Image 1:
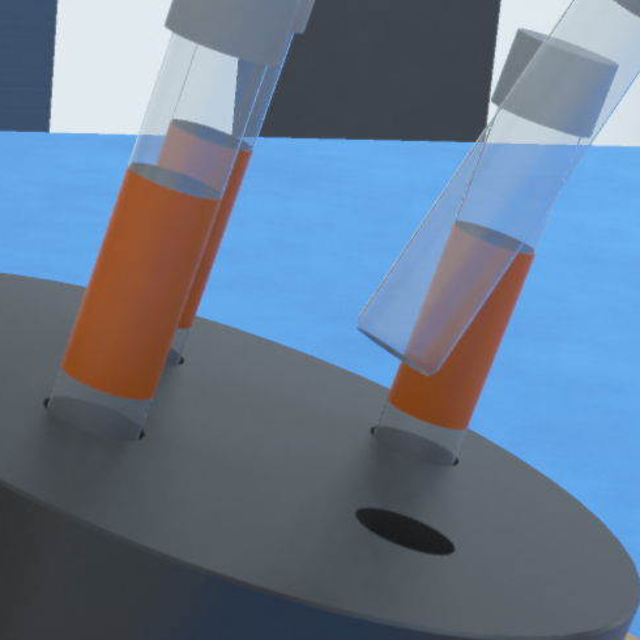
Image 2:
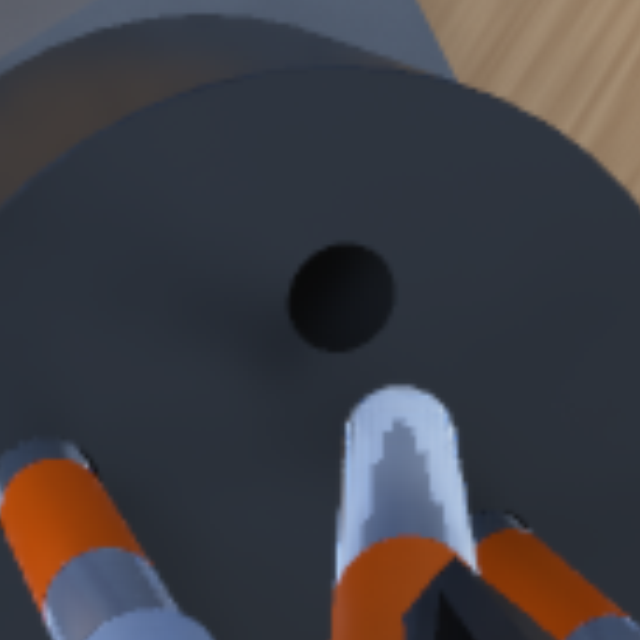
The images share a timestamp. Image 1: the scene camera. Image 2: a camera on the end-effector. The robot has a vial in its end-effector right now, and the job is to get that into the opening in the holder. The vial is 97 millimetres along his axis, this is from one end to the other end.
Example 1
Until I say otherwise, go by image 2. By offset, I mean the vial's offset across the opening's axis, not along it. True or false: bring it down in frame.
False

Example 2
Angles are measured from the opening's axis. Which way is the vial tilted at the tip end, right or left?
Right

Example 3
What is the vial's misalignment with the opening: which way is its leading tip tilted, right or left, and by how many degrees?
Right, 20 degrees

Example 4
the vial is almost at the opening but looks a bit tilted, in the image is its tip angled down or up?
its tip is angled down.
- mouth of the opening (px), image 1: (405, 531)
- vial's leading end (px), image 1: (392, 351)
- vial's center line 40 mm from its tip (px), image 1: (590, 58)
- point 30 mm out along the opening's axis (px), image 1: (499, 288)
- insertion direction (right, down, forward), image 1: [-0.32, 0.90, 0.30]
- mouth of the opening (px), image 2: (341, 298)
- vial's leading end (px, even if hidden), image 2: (399, 437)
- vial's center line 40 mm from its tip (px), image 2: (406, 570)
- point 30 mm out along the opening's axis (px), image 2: (451, 380)
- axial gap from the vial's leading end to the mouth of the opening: 18 mm
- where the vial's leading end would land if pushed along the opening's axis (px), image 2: (339, 384)
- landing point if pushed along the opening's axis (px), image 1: (338, 494)
